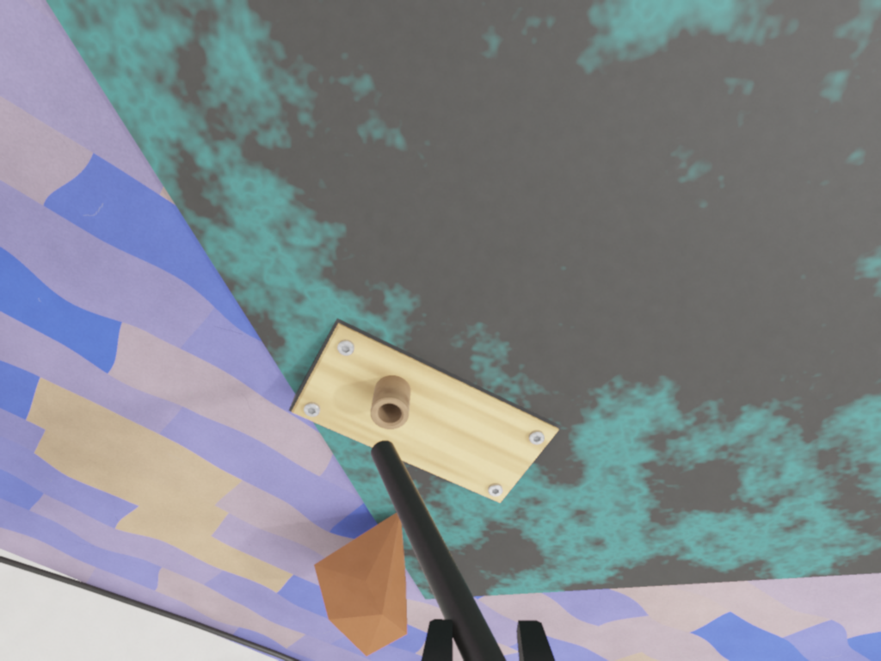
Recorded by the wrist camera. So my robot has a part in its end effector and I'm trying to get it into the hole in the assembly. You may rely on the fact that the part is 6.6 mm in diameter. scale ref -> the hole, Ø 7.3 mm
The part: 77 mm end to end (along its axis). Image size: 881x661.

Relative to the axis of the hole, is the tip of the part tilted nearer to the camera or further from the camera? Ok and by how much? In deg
6 degrees further
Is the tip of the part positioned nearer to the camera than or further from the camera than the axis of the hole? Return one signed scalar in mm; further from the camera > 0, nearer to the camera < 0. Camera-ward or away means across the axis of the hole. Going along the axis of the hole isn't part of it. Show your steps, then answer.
Tip at (382, 450), hole at (389, 414)
Gap along the axis ≈ 22.4 mm
Pushed straight in, it lands at (389, 402)
Its miss has a component of 11.8 px nearer to the camera
Scale that way ≈ 2.75 px/mm
Offset = 11.8 / 2.75 = 4.3 mm
Final answer: -4.3
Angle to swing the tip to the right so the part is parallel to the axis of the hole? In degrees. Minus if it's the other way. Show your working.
Tip at (382, 450)
50 mm back along its center line: (454, 598)
If it were straight, that would be at (358, 622)
The difference has a component of 91.9 px to the right
At about 5.3 px/mm, that's 91.9 / 5.3 = 17.3 mm
Its tail end leans asin(17.3 / 50) = 20° that way, so its tip points to the left
Final answer: 20
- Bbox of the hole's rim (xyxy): [377, 404, 401, 424]
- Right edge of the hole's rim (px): (401, 416)
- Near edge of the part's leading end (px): (383, 440)
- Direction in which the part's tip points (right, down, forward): [-0.35, -0.38, 0.85]
